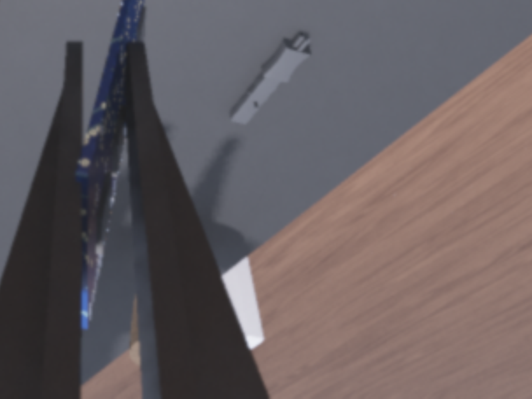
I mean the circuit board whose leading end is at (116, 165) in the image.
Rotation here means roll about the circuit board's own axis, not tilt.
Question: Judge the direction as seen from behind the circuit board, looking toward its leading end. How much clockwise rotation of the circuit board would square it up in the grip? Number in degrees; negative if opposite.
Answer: -12

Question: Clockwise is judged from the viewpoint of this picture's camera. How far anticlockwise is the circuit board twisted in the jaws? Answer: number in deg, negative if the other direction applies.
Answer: -12

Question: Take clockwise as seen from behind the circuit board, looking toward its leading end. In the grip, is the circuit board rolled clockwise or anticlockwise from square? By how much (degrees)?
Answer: 12 deg clockwise
